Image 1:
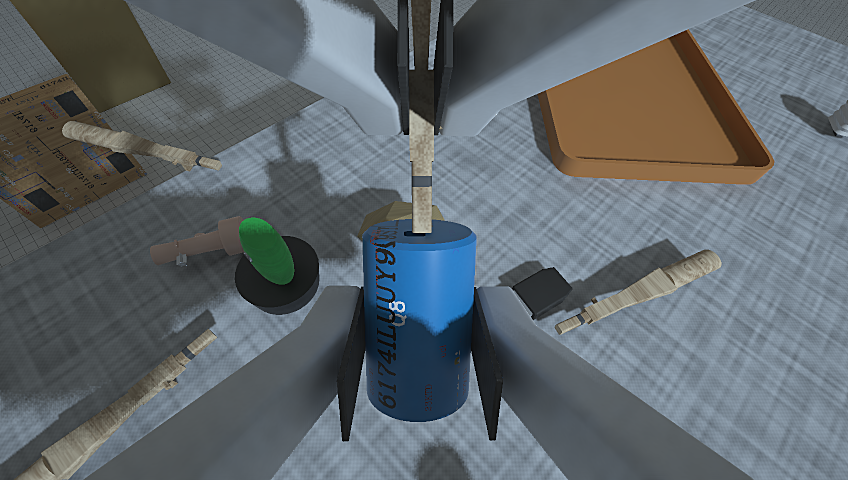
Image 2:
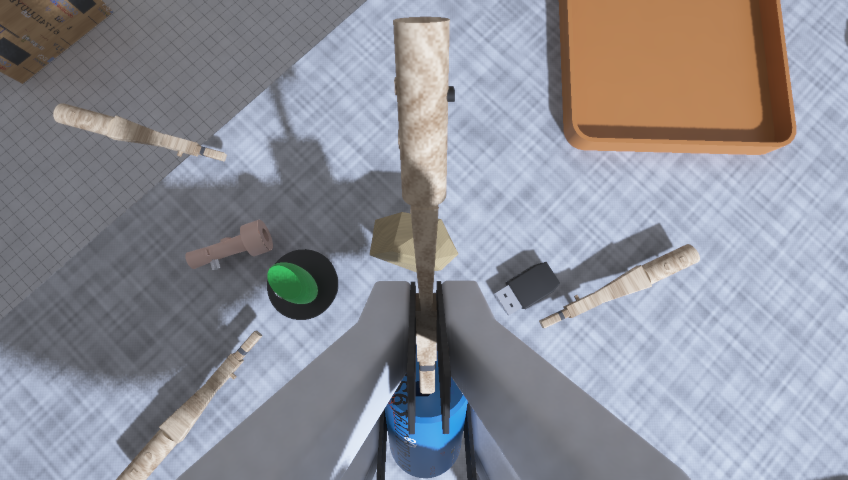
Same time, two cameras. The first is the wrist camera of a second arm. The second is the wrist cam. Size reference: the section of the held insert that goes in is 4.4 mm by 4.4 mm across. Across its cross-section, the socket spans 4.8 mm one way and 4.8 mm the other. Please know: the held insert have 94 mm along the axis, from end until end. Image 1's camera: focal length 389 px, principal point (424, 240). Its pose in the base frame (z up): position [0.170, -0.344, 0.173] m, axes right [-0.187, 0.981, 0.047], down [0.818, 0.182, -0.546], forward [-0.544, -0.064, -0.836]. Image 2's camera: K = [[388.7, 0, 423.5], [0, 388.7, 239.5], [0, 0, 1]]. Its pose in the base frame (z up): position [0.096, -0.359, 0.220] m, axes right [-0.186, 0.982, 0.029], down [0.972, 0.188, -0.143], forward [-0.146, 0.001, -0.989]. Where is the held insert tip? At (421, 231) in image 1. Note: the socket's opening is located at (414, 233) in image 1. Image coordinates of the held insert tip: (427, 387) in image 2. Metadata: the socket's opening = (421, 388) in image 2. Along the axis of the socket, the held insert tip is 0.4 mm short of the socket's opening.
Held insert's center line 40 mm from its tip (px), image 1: (421, 42)
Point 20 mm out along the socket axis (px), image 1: (415, 141)
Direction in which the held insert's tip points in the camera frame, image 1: [0.00, 0.99, 0.16]
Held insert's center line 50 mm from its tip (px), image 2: (425, 247)
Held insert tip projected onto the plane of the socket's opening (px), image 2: (427, 387)
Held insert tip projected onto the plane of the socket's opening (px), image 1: (421, 233)

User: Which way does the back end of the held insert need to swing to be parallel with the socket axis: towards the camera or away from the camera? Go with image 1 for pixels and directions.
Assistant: Towards

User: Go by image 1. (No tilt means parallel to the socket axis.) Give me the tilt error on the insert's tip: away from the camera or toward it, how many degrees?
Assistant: Toward the camera, 6.3°

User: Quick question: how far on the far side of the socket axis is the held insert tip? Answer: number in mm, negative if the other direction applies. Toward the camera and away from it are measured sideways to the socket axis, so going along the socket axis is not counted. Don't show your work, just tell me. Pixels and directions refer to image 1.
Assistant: 0.3

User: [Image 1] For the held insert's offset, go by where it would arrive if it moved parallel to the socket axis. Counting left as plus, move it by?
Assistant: 1.6 mm

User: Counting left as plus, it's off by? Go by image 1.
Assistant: -1.6 mm

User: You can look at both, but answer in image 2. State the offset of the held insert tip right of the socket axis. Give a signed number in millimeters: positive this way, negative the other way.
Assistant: 1.6

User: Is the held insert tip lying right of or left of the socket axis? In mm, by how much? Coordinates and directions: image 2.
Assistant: Right, 1.6 mm
